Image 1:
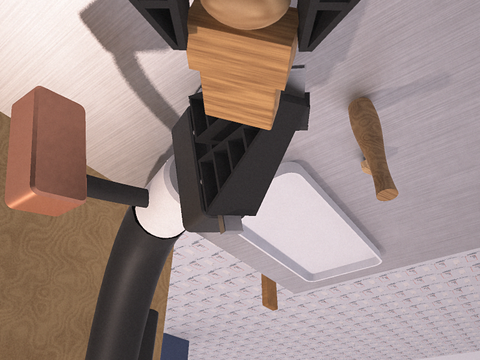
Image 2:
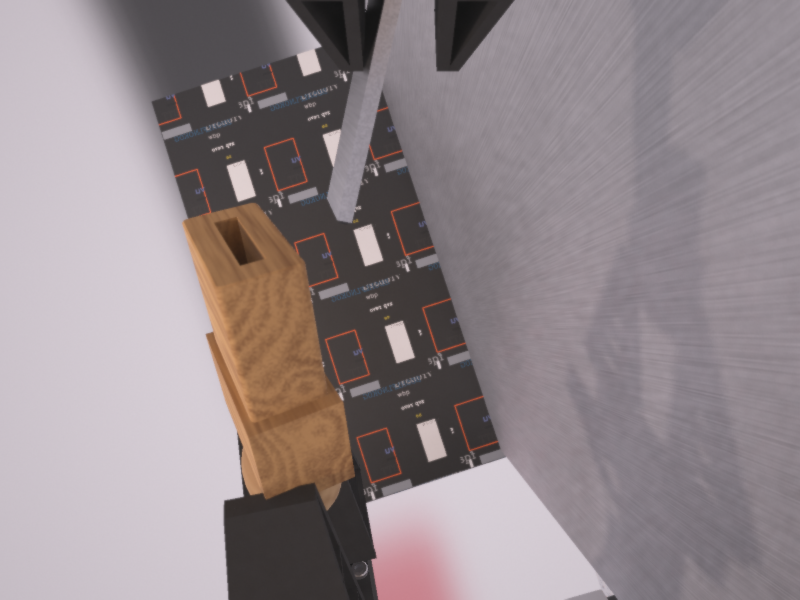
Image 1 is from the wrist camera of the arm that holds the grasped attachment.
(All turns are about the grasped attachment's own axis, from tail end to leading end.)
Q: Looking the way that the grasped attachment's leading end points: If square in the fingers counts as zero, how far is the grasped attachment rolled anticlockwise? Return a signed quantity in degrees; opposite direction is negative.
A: -16
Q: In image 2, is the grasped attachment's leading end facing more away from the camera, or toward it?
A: toward
